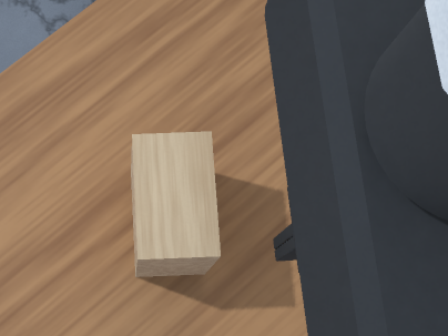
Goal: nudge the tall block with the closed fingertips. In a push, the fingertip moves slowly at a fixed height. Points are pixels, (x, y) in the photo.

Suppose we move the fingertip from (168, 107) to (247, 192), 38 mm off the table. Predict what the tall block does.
It slides, and turns clockwise by about 40° (seen from above).
